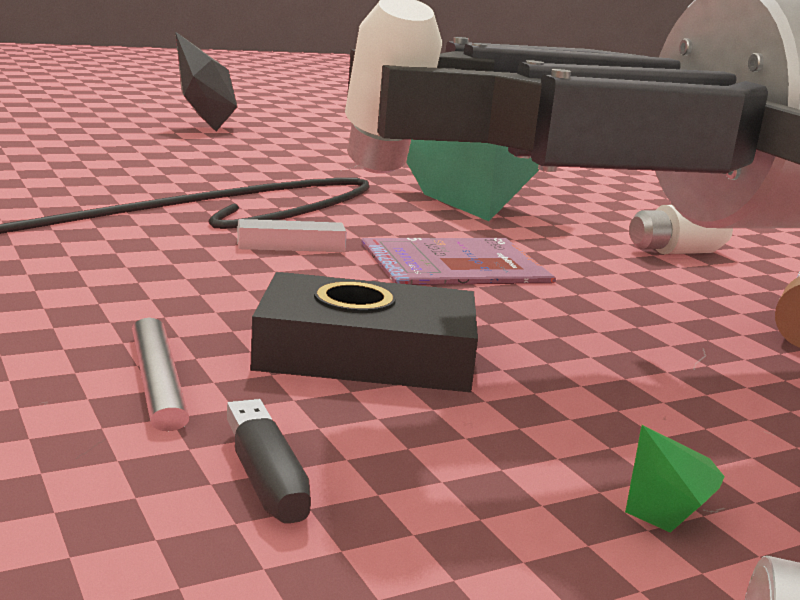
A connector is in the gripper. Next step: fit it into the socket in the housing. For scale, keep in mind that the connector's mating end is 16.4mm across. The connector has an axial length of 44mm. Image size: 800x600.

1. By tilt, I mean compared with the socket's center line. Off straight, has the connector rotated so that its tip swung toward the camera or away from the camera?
Away from the camera
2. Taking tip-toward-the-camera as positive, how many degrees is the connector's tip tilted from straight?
-18.3 degrees
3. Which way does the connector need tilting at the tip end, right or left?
Right
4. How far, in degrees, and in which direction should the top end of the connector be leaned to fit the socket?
5.9° to the left
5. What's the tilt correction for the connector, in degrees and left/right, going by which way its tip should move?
5.9° right
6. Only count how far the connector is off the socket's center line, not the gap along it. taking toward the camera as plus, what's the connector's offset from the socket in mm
+6 mm
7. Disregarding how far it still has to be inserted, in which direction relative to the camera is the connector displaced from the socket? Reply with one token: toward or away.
toward
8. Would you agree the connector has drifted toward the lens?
Yes
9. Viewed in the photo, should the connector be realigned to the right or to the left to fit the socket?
Left
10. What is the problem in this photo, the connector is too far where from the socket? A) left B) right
B
